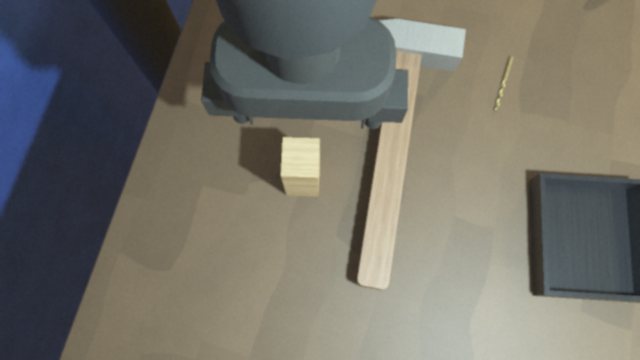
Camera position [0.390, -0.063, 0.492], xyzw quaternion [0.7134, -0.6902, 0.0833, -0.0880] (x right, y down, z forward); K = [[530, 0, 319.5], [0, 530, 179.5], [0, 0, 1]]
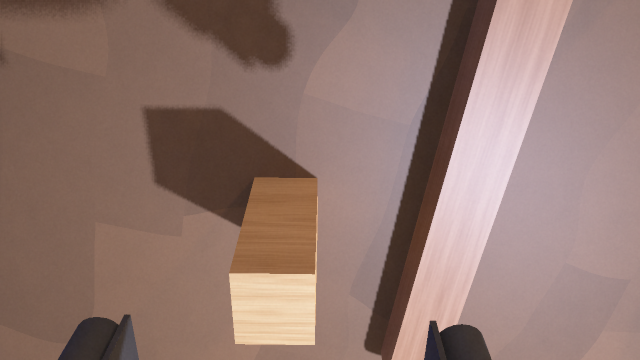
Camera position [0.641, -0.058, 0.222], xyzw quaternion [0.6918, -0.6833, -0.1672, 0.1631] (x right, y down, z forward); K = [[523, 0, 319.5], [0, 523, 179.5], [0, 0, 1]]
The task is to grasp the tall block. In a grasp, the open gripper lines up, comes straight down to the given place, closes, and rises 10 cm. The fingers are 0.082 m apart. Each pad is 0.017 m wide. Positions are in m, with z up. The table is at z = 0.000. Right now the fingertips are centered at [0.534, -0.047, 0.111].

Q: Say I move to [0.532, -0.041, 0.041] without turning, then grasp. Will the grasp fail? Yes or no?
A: No
